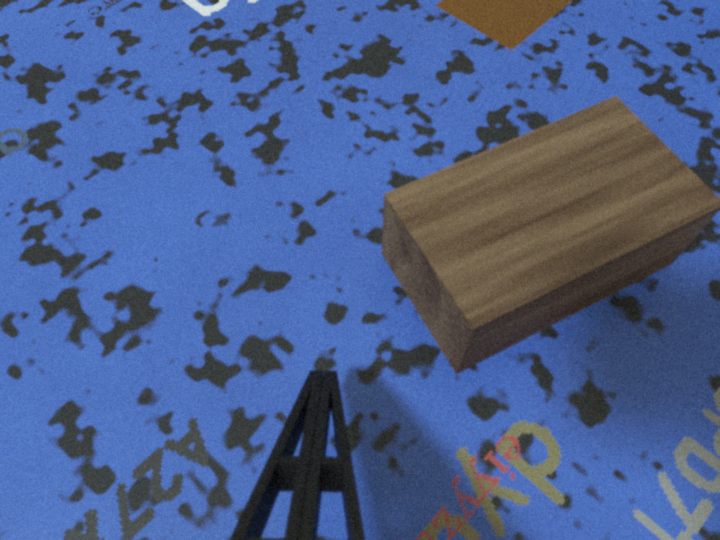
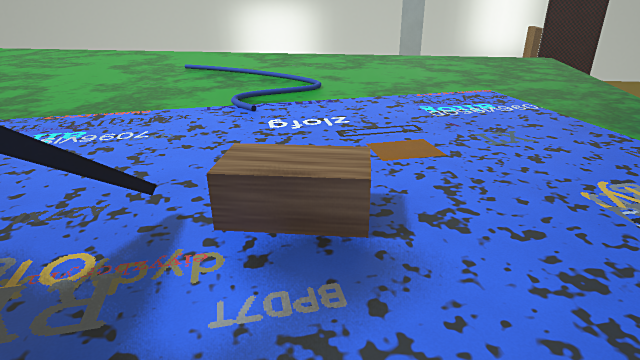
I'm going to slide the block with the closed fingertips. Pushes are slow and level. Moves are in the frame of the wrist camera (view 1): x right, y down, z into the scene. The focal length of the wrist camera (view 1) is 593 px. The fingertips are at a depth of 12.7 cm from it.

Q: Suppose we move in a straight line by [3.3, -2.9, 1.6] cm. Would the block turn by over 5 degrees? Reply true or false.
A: true
